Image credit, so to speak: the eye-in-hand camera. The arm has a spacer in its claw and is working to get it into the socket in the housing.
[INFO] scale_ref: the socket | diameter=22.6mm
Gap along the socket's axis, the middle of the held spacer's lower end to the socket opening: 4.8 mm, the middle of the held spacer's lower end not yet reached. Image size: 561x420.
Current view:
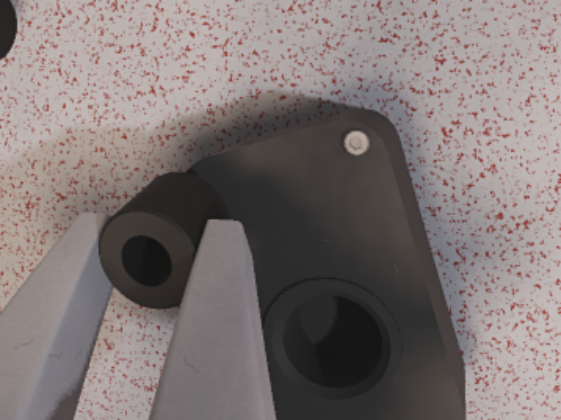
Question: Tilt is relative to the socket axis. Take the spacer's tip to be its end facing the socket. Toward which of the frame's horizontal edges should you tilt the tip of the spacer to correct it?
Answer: Toward the bottom edge

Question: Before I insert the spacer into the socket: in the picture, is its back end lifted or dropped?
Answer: Dropped

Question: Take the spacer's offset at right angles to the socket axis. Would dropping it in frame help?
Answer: Yes

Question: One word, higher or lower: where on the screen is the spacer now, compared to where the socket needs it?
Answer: higher

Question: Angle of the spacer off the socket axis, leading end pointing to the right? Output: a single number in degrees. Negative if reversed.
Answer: 0

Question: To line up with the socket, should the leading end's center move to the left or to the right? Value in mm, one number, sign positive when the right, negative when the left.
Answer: 29
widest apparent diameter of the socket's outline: 103 px
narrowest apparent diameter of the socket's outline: 91 px
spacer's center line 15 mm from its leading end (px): (157, 248)
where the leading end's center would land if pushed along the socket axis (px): (191, 213)
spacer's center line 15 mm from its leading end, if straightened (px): (156, 236)
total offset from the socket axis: 42 mm
